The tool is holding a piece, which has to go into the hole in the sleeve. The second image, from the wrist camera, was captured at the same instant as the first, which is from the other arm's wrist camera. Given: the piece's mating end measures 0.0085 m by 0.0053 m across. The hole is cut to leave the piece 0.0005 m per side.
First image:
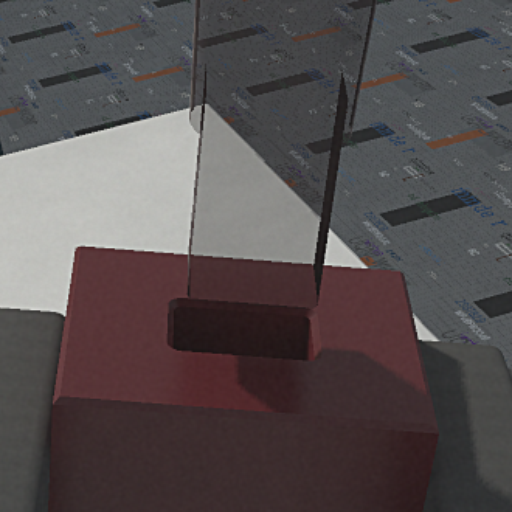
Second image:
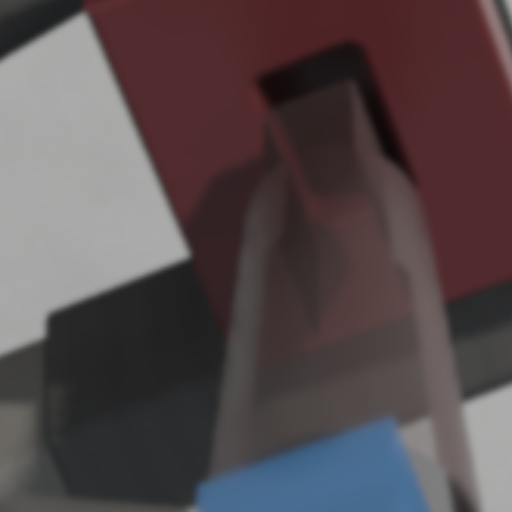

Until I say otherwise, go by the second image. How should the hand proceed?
It's lined up and straight, so slide it straight in.
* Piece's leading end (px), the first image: x=250, y=286
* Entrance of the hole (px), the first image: x=243, y=328
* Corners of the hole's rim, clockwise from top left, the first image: x=174, y=300, x=310, y=310, x=316, y=357, x=173, y=346
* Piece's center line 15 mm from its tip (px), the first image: x=277, y=69
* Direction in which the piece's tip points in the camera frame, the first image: [-0.08, 0.82, 0.57]
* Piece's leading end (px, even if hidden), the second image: x=334, y=160
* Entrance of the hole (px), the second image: x=334, y=138
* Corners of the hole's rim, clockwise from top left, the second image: x=253, y=83, x=356, y=43, x=413, y=193, x=312, y=230
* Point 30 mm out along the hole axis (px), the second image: x=341, y=346
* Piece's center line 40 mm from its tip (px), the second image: x=342, y=464
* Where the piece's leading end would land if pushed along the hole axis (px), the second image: x=334, y=141
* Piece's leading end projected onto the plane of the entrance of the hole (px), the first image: x=245, y=329
